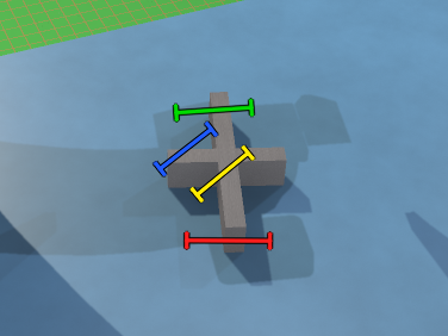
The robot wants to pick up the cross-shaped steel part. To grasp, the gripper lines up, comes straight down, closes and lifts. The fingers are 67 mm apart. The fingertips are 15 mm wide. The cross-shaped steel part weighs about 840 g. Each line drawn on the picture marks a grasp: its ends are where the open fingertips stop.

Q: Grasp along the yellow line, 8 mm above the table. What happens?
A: It's held firmly, and lifts cleanly.
